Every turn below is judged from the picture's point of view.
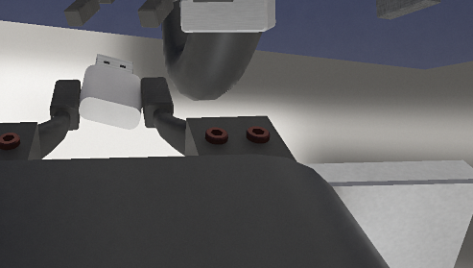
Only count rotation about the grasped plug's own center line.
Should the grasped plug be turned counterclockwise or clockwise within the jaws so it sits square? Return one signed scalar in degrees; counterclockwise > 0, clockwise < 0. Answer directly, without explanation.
16
